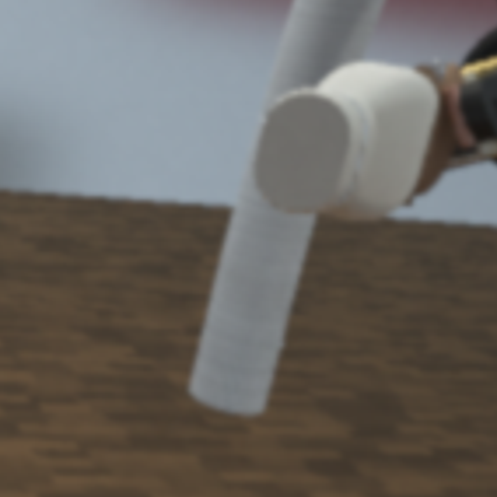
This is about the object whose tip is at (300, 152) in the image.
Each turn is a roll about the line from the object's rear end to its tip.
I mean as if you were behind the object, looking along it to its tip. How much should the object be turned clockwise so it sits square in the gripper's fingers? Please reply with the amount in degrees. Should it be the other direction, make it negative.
+29

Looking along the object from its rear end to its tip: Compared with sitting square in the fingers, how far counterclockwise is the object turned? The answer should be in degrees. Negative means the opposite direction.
+29

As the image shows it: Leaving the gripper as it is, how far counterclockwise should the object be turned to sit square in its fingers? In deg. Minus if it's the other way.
+29

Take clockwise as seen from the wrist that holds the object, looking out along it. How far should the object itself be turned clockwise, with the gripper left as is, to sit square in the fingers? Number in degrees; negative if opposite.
+29
